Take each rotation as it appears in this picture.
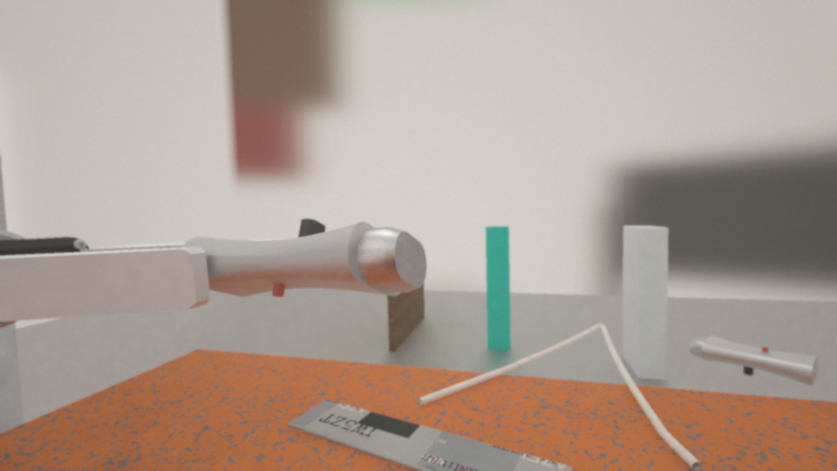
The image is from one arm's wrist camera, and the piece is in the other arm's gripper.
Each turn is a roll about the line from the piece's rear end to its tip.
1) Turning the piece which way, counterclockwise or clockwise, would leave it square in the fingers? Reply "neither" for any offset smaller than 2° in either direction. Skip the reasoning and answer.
Counterclockwise
